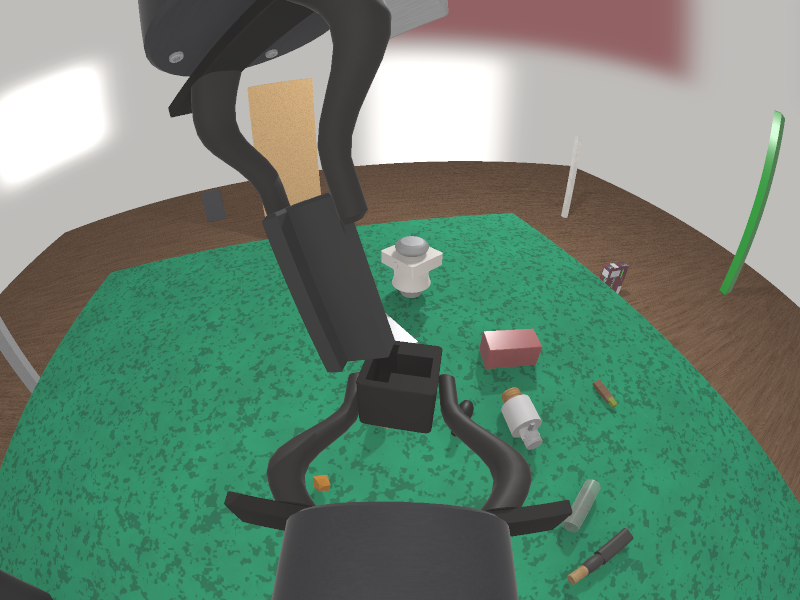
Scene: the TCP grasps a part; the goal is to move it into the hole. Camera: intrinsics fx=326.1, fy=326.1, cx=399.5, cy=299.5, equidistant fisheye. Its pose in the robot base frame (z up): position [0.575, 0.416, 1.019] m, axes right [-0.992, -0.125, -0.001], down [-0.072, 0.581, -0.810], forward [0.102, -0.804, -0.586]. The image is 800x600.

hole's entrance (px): [402, 363]
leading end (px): [365, 354]
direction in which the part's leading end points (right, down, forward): [0.28, 0.88, 0.39]
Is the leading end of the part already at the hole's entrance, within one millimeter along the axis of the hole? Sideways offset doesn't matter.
no
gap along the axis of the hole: 13.7 mm
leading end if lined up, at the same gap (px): [403, 337]
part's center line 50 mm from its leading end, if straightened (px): [361, 218]
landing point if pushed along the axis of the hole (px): [366, 381]
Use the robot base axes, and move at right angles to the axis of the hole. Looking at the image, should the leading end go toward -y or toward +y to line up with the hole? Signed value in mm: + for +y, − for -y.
-12.7
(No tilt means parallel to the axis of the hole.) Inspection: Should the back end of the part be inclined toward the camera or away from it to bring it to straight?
The back end should be inclined 6° toward the camera.
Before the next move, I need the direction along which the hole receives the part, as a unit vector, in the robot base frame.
[0.01, 0.12, -0.99]
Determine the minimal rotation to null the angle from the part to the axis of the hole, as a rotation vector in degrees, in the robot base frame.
[-3, -18, -2]
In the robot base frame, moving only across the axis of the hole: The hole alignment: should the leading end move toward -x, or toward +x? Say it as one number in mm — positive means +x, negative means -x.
-12.5
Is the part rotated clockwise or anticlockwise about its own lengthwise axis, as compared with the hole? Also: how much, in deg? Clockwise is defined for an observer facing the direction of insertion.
clockwise, 2°
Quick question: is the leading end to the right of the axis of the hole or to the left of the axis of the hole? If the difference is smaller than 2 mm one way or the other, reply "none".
left
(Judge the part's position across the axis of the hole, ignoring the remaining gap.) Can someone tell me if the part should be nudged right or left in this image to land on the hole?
It should be nudged right.
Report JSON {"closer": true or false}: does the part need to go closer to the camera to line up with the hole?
{"closer": false}
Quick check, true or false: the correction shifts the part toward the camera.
False
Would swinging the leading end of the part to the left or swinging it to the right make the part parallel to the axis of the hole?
left
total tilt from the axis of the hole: 19°
